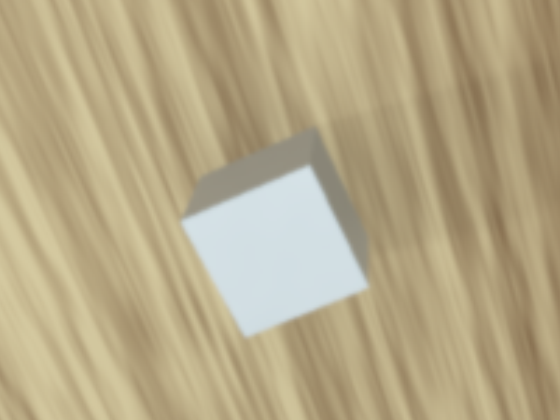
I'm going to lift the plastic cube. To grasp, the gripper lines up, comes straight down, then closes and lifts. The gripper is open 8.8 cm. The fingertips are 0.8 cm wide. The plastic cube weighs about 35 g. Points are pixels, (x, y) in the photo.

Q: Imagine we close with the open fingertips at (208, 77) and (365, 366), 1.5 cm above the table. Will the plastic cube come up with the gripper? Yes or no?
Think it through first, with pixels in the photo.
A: Way in: clear.
The fingers overlap it by 1.9 cm from their tips.
Width at the pads: 3.3 cm
Once gripped, the pads press on it head-on.
Weight: about 35 g
Center of mass: (281, 229), 0.2 cm horizontally from the middle of where it's gripped
The pads can hold that.
Answer: Yes
